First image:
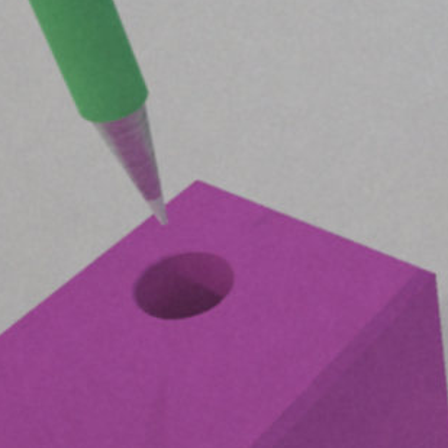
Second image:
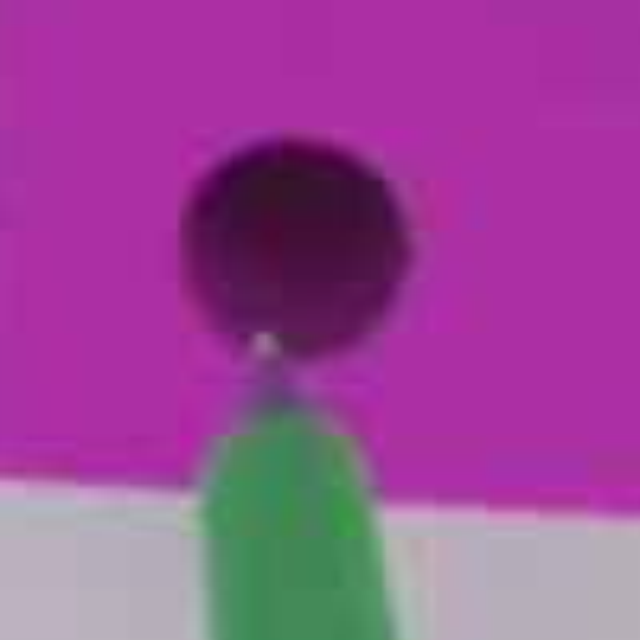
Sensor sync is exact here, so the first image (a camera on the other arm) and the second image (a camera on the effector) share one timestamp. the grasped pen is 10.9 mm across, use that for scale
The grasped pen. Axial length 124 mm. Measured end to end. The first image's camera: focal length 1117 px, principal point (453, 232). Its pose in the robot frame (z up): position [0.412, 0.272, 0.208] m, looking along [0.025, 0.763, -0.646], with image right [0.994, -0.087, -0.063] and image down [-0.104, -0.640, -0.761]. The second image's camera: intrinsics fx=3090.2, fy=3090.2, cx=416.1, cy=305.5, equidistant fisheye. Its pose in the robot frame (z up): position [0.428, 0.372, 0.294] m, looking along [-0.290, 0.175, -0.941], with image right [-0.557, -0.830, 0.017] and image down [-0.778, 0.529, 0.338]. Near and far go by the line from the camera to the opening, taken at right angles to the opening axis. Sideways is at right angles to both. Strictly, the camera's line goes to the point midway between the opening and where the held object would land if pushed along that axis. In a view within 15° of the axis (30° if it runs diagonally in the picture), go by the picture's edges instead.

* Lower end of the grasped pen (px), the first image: (164, 222)
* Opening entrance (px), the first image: (184, 282)
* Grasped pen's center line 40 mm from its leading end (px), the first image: (79, 20)
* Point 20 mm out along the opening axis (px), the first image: (157, 191)
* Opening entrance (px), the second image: (292, 251)
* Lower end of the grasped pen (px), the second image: (263, 338)
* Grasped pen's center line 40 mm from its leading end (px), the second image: (297, 595)
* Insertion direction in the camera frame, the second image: [-0.02, -0.34, 0.94]
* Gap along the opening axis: 11.3 mm
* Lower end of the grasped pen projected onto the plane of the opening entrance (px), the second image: (268, 285)
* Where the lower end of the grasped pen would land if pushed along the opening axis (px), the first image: (179, 272)
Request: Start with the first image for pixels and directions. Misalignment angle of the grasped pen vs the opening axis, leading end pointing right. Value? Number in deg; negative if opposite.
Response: 4.5
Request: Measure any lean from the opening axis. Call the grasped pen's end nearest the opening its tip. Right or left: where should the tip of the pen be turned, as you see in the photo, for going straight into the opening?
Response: left
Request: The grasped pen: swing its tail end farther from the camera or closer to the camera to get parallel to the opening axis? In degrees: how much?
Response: Farther, 1.5 deg
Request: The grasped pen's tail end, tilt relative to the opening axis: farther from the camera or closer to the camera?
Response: Closer
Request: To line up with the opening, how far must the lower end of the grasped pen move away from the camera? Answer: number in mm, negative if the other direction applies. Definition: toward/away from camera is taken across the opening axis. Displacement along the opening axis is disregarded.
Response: -3.2
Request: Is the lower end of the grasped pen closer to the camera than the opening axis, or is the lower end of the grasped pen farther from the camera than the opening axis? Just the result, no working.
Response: Farther
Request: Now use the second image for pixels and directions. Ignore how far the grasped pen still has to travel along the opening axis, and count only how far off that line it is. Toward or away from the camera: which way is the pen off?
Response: Away from the camera
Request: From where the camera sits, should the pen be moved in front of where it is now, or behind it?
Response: in front
